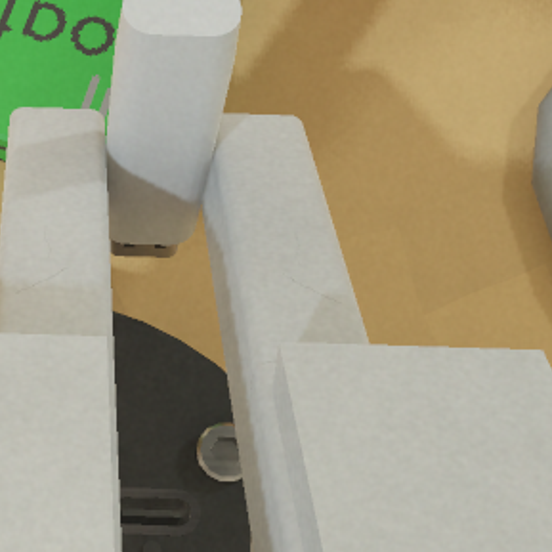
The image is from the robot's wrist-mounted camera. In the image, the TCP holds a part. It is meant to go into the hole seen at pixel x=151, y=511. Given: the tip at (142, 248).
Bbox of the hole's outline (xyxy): [113, 497, 190, 525]
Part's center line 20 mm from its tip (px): (156, 166)
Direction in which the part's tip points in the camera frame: [-0.01, 0.47, 0.88]
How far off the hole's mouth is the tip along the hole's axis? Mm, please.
Can't tell exactly when looking along the axis: about 0 to 12 mm. A side view would settle it.
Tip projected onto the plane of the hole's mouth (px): (141, 255)
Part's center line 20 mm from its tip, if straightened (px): (156, 176)
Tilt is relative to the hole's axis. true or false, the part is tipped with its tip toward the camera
true
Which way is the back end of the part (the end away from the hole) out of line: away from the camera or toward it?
Away from the camera
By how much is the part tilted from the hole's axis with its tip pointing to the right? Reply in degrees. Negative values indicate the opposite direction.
1
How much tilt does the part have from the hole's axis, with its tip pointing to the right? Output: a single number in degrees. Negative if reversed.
1
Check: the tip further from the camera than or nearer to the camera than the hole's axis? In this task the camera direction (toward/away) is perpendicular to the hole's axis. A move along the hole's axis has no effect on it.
Further
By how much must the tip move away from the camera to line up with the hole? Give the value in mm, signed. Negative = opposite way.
-30
